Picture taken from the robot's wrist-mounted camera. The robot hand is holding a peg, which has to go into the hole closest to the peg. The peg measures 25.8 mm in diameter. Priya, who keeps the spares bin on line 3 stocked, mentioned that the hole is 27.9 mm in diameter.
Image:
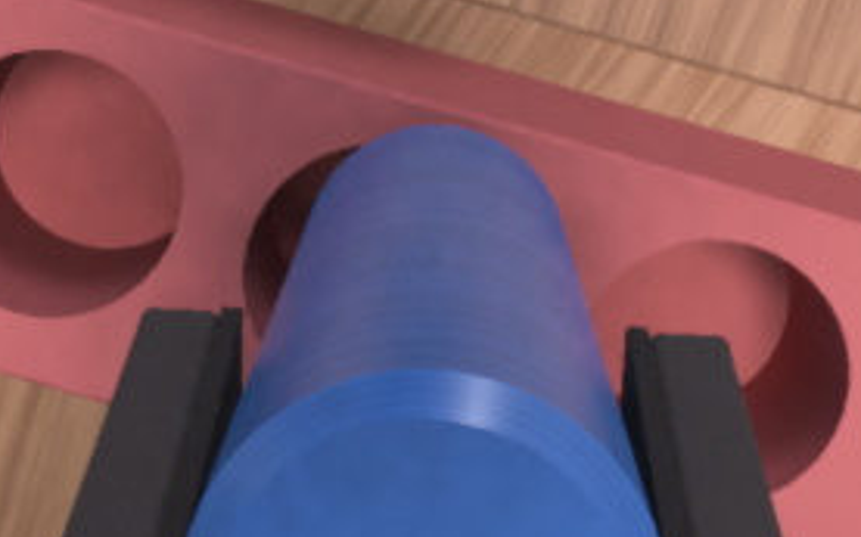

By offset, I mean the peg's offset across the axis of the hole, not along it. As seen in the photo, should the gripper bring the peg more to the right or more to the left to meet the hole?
It should bring it more to the left.

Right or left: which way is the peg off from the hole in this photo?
It's off to the right.

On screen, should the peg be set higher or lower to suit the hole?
lower

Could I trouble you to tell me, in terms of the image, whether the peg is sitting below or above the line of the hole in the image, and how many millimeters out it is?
Above, 4 mm

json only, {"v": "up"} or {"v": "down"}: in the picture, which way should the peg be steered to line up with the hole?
{"v": "down"}
